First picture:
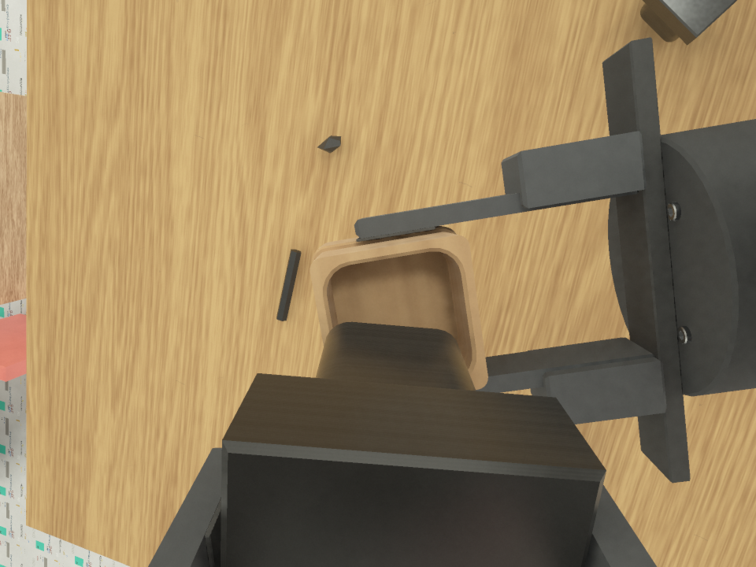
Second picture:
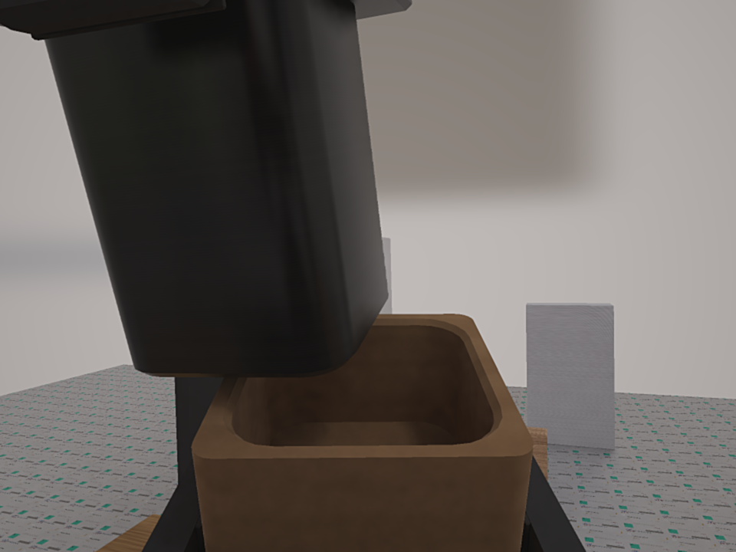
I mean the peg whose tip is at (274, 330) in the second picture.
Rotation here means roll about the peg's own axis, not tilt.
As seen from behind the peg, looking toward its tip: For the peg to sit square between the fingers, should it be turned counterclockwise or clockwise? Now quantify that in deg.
Counterclockwise, 7.4°

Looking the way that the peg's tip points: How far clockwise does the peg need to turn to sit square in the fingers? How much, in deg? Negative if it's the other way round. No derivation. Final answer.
-7.4

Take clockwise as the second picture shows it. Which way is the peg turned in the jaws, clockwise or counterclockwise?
Clockwise

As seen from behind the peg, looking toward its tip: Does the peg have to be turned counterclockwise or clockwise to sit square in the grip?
Counterclockwise
